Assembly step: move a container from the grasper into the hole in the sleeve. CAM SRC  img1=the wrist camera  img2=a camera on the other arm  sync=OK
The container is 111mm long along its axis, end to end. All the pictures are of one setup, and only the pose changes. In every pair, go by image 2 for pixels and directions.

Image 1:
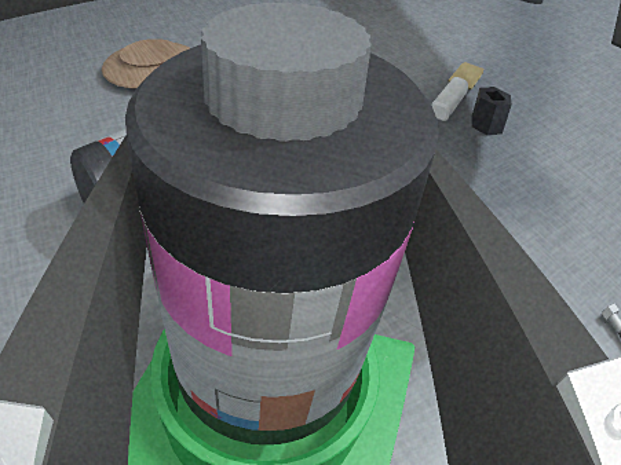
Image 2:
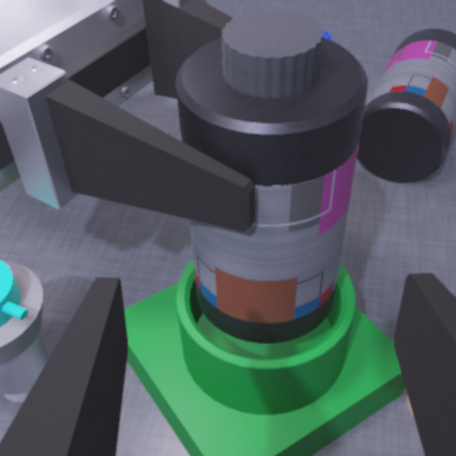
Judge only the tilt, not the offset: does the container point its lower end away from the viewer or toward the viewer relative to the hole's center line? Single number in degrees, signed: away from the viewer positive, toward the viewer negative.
0.0

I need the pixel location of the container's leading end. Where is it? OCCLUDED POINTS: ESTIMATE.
[265, 290]

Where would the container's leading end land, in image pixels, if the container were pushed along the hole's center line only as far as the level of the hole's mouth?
[264, 292]

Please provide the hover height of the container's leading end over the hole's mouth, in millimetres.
1.5 mm

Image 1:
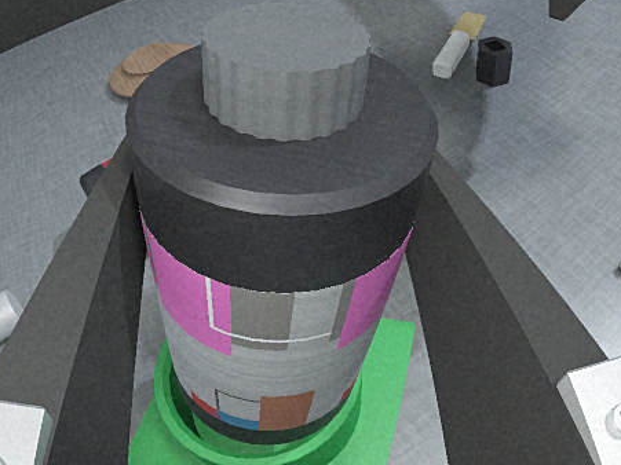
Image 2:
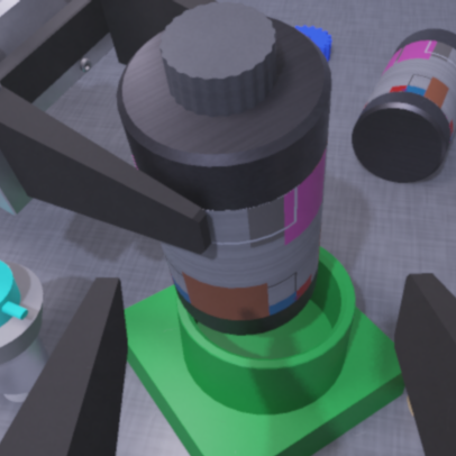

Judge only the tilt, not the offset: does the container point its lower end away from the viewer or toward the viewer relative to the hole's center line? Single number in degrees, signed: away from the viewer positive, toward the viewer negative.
11.2

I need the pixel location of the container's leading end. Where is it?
[245, 272]

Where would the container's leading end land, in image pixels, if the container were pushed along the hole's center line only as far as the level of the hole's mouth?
[245, 295]

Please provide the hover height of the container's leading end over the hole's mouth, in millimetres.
14.0 mm
